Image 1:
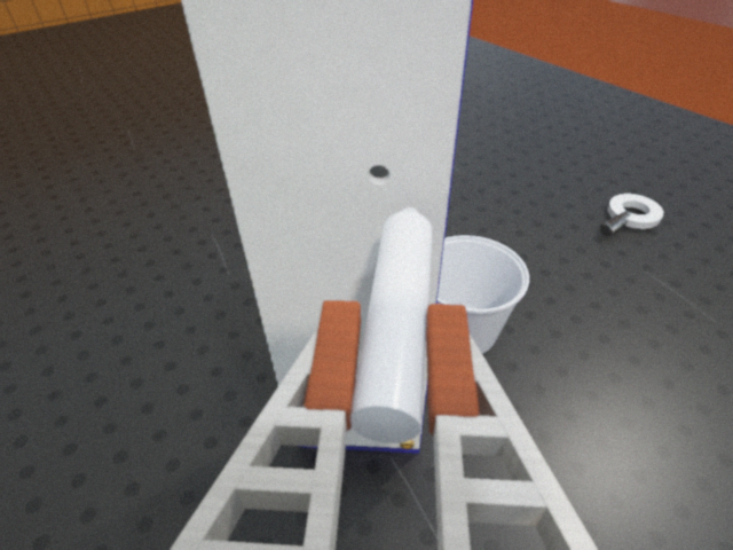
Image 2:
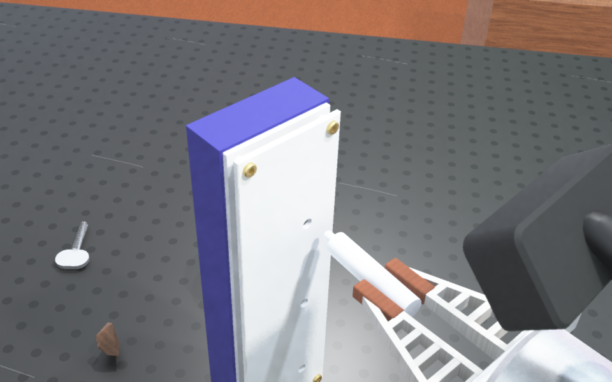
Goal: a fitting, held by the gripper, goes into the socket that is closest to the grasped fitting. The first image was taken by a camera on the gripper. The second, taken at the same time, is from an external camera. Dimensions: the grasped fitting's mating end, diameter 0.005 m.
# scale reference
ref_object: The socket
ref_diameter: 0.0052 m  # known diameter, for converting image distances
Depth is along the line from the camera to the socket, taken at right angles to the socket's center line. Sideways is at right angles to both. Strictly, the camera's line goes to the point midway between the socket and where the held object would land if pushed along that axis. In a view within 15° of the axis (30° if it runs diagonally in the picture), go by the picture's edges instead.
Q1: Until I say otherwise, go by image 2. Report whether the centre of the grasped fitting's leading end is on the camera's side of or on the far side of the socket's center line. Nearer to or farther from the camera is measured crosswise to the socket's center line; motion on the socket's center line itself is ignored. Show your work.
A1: Image 2: tip at [326, 234], socket at [307, 223]
Image 1: tip at [409, 214], socket at [378, 174]
Let g be the gap along the axis, d the offset away from image 2's camera, and s the offset downward in image 2
s ≈ -1.5 mm
In image 2 it looks 10.4 mm out along the axis: 0.85 g + 0.53 d = 10.4
In image 1 it looks 8.5 mm across the axis (right is positive): 0.66 d - 0.75 s = 8.5
Solving: g = 5.3 mm, d = 11.2 mm
Answer: Far side
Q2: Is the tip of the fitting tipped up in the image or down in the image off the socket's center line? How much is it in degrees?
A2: Up, 3 deg
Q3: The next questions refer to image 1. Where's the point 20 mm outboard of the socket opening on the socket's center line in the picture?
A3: [374, 223]
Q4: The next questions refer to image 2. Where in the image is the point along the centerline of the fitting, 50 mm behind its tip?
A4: [397, 297]
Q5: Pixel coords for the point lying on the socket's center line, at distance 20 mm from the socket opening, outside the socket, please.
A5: [336, 246]
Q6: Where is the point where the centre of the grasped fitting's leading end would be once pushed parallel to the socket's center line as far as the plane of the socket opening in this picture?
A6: [319, 228]
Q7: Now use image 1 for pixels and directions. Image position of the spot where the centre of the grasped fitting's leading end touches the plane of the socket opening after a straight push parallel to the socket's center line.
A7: [409, 202]
